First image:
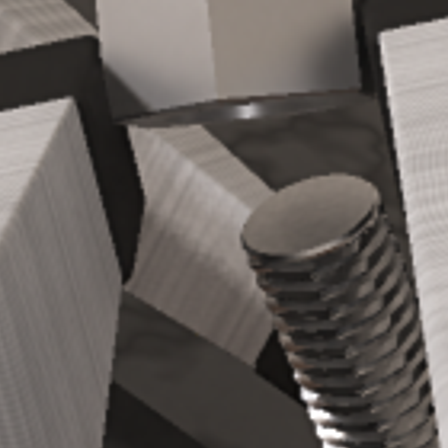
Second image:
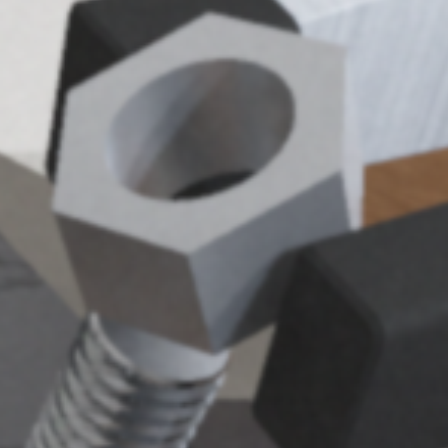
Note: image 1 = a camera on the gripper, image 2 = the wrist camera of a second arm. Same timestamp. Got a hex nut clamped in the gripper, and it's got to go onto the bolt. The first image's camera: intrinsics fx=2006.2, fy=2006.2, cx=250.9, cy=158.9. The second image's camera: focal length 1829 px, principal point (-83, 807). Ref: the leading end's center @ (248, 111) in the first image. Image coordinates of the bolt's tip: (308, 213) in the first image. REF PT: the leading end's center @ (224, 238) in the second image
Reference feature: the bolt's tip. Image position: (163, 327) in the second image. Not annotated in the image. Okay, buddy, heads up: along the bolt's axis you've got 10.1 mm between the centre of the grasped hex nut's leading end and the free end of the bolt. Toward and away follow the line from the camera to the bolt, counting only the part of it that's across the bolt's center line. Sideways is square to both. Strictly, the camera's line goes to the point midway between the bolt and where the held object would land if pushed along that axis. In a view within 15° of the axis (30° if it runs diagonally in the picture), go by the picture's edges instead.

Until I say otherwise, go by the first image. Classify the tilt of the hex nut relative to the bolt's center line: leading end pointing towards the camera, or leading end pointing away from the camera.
towards

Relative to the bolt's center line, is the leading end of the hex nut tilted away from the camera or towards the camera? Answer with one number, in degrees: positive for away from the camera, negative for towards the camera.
-30

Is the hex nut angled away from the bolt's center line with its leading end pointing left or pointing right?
left

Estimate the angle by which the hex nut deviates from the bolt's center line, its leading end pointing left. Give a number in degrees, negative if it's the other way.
15

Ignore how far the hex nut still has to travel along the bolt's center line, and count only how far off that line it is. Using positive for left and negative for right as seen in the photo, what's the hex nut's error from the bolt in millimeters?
+1.5 mm
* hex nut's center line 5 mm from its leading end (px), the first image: (241, 47)
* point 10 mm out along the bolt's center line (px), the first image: (267, 107)
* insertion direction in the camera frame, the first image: [0.32, 0.83, 0.46]
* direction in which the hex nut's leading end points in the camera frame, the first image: [0.11, 0.99, -0.05]
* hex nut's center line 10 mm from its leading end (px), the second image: (199, 130)
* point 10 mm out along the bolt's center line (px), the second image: (215, 224)
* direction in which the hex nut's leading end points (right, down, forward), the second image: [0.31, 0.46, 0.83]
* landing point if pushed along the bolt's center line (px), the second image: (172, 342)
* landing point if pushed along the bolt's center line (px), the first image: (289, 218)
